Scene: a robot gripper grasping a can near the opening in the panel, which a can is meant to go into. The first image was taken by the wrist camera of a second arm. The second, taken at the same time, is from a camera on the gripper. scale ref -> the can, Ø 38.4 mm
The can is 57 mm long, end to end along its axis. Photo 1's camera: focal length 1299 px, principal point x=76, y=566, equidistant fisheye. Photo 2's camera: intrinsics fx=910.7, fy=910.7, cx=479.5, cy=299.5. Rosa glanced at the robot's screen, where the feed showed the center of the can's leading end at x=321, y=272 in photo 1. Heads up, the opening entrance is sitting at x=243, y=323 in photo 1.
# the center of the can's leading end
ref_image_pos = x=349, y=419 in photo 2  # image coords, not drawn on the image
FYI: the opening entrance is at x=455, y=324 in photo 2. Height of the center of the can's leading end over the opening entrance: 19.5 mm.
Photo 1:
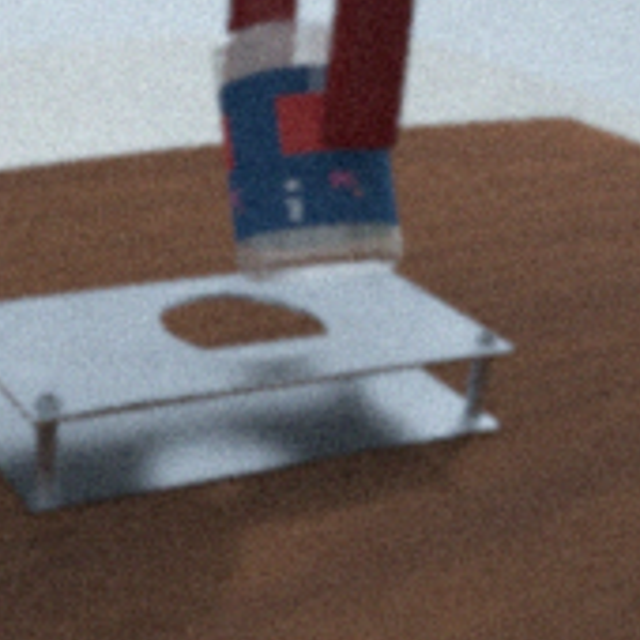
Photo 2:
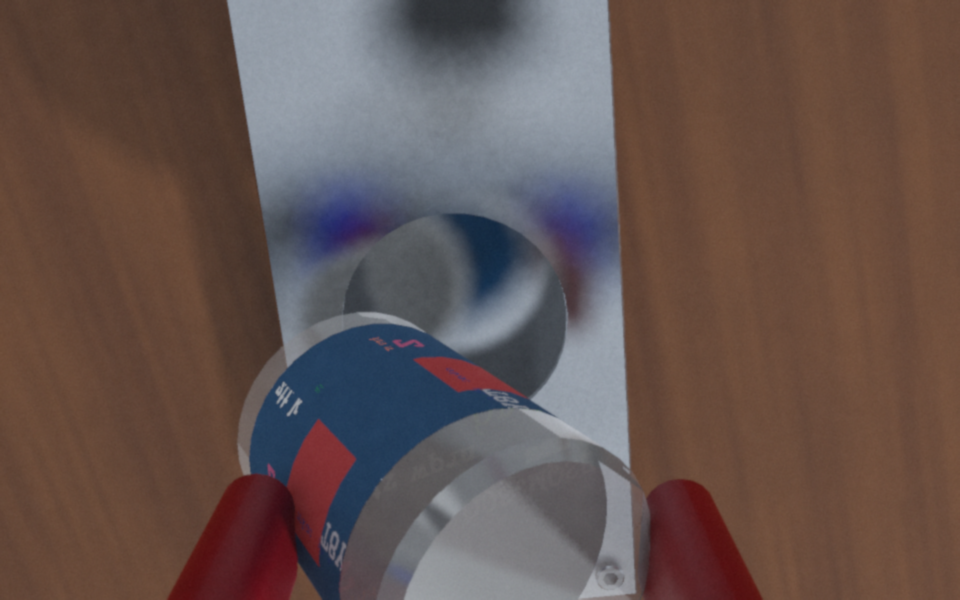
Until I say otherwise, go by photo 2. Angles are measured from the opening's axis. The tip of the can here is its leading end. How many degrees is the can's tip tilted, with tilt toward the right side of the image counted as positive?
-28°

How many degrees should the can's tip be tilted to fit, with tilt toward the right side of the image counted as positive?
28°

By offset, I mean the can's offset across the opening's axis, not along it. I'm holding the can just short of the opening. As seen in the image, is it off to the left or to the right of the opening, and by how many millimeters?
To the left, 15.8 mm

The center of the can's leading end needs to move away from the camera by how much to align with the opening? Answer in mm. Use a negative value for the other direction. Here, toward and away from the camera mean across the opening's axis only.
-12.9
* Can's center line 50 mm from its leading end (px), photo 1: x=294, y=66
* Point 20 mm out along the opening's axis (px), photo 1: x=250, y=247
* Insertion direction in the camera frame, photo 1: [-0.03, 0.83, 0.55]
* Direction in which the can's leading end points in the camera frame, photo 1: [0.11, 0.99, 0.11]
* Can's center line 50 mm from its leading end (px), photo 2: x=503, y=571
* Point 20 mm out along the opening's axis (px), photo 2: x=454, y=362
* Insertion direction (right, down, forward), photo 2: [-0.02, -0.29, 0.96]
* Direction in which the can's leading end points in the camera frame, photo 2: [-0.49, -0.26, 0.83]
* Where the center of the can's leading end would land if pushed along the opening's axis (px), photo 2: x=360, y=376
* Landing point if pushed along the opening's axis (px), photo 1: x=312, y=348
